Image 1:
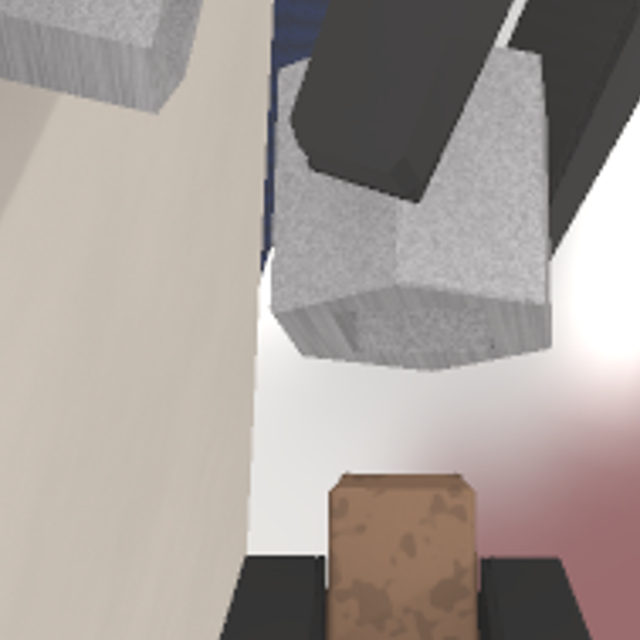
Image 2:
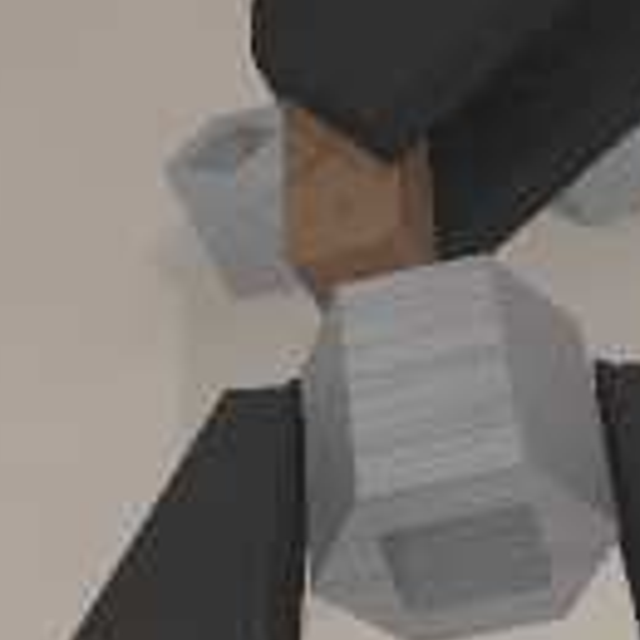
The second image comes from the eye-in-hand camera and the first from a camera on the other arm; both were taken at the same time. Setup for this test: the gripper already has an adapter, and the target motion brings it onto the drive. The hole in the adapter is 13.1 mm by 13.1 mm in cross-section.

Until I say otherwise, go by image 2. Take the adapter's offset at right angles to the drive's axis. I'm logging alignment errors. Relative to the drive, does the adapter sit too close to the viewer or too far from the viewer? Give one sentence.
It sits too close to the viewer.
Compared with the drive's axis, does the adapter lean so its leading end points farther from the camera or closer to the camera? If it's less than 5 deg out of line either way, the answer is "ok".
ok
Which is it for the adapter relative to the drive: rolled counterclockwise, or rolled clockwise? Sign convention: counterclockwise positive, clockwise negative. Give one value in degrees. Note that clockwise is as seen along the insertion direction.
-9
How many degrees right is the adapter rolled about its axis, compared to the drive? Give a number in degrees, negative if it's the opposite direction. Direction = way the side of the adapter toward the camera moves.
9
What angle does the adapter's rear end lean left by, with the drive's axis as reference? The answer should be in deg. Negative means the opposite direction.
-3
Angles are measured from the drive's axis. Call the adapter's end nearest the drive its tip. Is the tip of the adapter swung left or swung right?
It's swung left.
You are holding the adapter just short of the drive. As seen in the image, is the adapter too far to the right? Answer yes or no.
Yes
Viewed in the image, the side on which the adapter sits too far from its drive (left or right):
Right
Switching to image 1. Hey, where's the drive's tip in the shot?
[400, 487]
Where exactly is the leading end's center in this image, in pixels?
[415, 332]
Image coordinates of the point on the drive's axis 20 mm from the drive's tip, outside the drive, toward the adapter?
[400, 282]
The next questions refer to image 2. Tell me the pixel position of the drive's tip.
[362, 279]
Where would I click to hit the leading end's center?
[436, 349]
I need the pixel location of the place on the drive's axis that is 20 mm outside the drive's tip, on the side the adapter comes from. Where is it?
[368, 444]
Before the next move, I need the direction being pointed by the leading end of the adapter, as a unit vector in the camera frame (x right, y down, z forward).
[-0.09, -0.66, 0.74]
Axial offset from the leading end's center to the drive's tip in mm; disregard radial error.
12.2 mm
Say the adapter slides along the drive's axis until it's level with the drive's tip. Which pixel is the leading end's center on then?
[428, 252]
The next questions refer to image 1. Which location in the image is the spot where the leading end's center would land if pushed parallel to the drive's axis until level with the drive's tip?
[416, 465]
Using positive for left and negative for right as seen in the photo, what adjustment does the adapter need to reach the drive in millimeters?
+1.4 mm
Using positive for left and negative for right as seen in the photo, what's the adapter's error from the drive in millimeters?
-1.4 mm
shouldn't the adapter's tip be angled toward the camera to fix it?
yes
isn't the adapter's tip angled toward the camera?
no
